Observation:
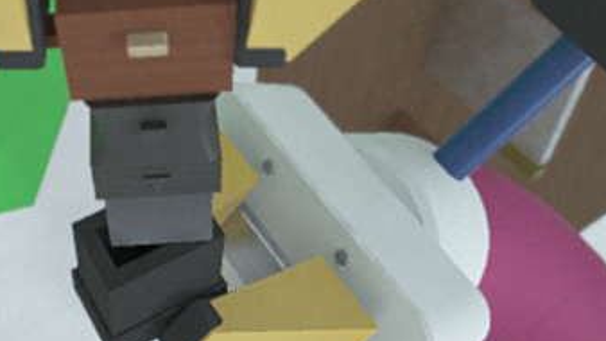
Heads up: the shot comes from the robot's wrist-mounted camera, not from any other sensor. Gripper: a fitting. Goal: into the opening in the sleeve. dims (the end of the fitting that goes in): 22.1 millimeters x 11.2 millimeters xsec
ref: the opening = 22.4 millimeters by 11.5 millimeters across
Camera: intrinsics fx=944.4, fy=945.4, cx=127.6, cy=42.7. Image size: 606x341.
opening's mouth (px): (147, 228)
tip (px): (160, 221)
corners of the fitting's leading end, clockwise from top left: (113, 203), (205, 197), (209, 240), (114, 245)
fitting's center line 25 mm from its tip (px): (156, 162)
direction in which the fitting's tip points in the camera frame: [0.06, 0.63, 0.78]
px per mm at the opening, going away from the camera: 3.8
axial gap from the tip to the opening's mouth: 13.5 mm
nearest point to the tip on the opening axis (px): (147, 199)
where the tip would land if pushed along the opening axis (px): (160, 249)
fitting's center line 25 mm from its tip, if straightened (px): (160, 160)
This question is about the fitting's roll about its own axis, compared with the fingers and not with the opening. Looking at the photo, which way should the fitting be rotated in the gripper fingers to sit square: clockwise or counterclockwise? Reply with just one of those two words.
clockwise
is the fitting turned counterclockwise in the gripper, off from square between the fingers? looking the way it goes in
yes
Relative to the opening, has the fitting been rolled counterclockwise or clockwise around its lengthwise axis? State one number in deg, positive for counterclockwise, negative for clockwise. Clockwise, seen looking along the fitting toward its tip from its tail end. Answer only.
-25.6
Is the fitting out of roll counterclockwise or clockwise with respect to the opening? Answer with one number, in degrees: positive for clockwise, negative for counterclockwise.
25.6
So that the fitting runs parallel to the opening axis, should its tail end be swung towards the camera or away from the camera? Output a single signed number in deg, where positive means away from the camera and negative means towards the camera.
0.9
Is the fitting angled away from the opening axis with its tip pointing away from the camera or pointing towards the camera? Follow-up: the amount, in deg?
0.9° away
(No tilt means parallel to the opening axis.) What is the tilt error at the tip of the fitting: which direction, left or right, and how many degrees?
Right, 2.0°
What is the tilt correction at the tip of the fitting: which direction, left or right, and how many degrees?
Left, 2.0°
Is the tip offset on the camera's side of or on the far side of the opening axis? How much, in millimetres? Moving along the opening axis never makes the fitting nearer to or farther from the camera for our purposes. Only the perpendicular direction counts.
5.5 mm to the camera's side
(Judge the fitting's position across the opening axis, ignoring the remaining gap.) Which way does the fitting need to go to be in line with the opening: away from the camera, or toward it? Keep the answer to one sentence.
It needs to go away from the camera.
